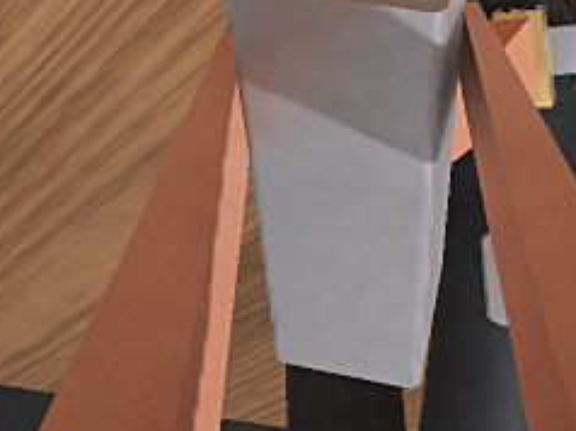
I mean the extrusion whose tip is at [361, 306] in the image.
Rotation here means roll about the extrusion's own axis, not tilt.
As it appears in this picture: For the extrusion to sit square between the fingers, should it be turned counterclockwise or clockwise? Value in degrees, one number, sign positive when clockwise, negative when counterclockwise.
-14.6
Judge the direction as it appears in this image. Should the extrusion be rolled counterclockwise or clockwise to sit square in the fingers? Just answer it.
counterclockwise
